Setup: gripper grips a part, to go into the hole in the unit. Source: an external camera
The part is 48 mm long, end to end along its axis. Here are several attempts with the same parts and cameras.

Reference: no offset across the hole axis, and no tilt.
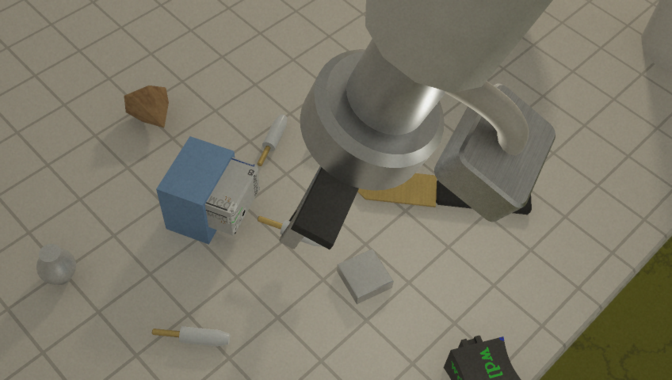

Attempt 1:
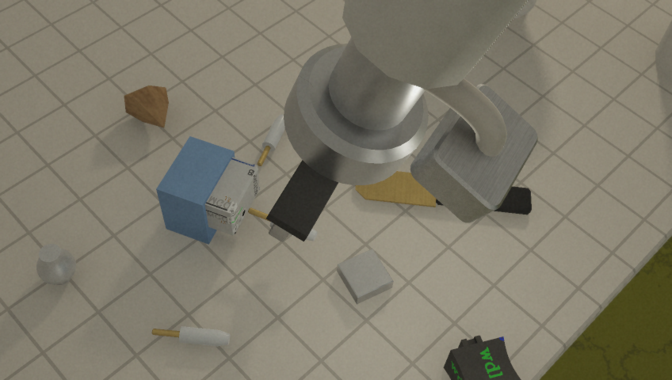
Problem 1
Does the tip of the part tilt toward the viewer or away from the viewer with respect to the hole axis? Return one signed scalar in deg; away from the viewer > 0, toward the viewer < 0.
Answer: +2
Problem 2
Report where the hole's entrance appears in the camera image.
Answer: (243, 213)
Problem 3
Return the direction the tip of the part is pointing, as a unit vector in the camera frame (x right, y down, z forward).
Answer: [-0.91, -0.35, 0.20]

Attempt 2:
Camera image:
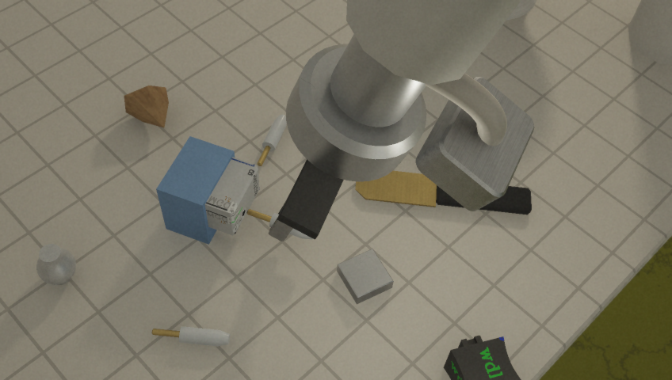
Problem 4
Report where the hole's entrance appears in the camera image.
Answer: (243, 213)
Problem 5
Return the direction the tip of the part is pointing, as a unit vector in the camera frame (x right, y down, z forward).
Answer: [-0.93, -0.32, 0.17]

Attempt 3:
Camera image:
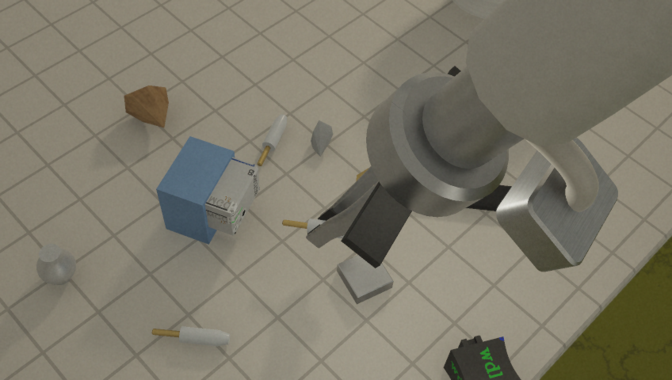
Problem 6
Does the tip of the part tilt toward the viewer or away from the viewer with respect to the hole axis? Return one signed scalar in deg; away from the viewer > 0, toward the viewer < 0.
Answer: +3
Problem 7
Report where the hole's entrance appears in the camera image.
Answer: (243, 213)
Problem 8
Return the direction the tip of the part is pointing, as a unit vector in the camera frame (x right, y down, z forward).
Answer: [-0.97, -0.13, 0.21]

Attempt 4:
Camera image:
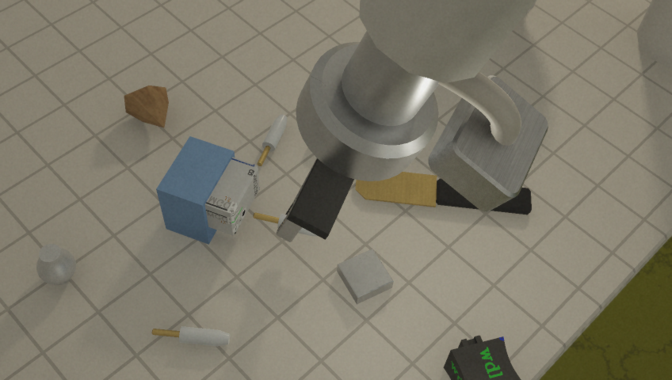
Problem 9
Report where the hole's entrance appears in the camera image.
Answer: (243, 213)
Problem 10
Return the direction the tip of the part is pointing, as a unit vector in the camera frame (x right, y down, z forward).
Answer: [-0.97, -0.22, 0.10]

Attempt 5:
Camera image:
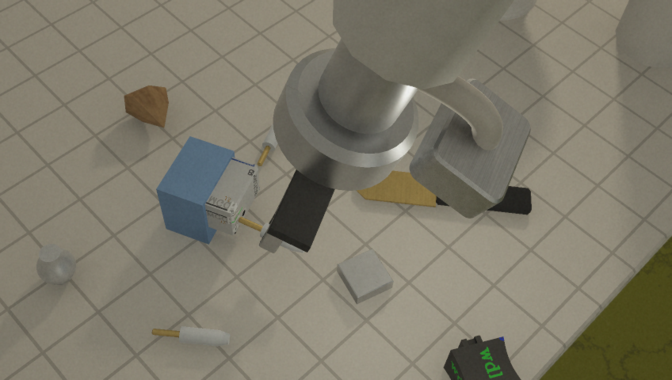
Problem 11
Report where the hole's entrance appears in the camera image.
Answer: (243, 213)
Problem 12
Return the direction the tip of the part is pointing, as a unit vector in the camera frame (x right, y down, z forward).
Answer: [-0.90, -0.38, 0.20]

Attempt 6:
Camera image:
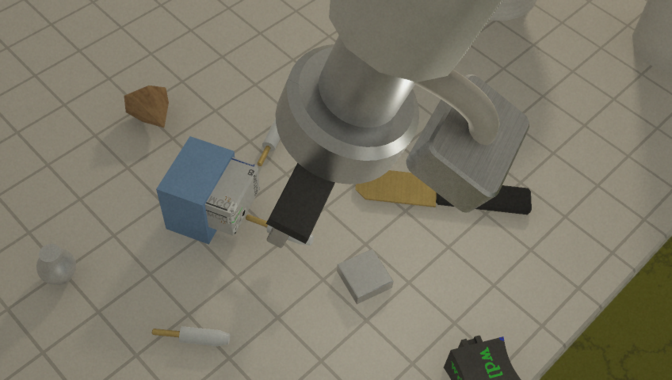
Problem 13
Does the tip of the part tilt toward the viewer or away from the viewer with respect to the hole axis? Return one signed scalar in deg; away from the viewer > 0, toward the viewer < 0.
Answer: +7
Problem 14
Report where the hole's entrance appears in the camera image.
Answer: (243, 213)
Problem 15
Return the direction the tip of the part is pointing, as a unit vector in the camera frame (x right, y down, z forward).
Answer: [-0.91, -0.31, 0.28]

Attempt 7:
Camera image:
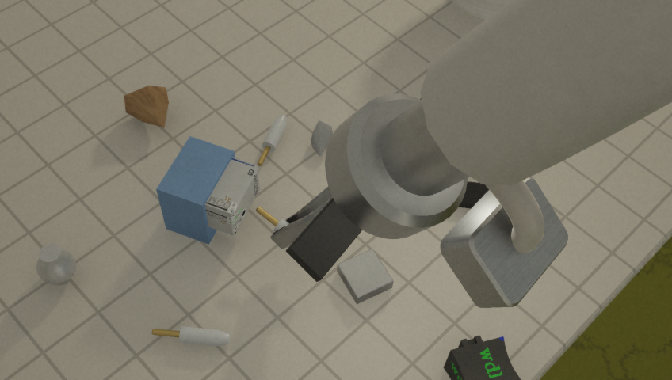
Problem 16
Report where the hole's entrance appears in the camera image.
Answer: (243, 213)
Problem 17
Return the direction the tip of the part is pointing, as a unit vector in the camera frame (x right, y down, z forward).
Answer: [-0.79, -0.60, 0.14]
